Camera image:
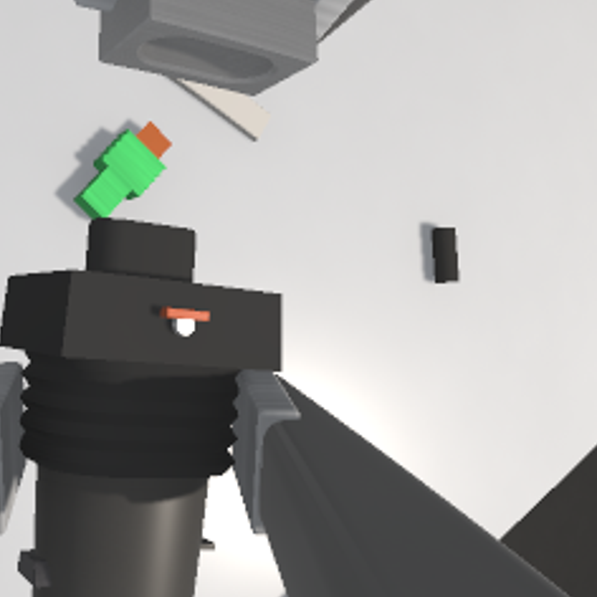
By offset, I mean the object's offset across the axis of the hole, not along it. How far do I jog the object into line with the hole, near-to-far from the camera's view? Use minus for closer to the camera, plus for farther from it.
-19.8 mm
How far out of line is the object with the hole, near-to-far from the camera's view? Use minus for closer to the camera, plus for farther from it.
+19.8 mm
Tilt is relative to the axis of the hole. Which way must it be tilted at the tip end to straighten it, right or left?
left
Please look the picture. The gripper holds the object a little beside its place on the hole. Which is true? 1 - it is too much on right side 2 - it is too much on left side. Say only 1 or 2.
2
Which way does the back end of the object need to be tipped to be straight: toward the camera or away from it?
The back end needs to be tipped toward the camera.
